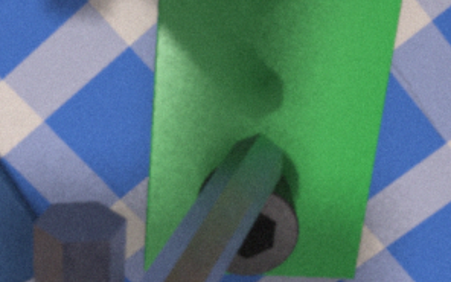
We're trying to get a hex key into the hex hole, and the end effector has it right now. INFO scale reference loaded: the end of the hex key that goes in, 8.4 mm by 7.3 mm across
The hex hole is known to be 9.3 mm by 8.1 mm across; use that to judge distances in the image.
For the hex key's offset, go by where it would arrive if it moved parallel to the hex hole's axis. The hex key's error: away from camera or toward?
Toward the camera.
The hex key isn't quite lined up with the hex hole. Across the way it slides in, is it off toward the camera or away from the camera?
toward
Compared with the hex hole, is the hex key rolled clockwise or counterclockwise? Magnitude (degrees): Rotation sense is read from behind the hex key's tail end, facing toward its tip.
0 degrees
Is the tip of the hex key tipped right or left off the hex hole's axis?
right
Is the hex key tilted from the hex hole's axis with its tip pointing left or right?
right
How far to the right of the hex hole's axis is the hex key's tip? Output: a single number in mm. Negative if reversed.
3.5
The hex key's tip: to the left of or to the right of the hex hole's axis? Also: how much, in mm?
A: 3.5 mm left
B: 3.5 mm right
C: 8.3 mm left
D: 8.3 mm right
B
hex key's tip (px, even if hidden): (259, 157)
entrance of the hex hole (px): (249, 233)
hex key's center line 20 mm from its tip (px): (222, 216)
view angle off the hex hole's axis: 28 degrees
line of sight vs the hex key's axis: 27 degrees
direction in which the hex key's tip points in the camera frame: [0.34, -0.54, 0.77]
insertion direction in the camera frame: [0.01, -0.57, 0.82]
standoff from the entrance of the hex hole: 3.2 mm
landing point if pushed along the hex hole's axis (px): (257, 148)
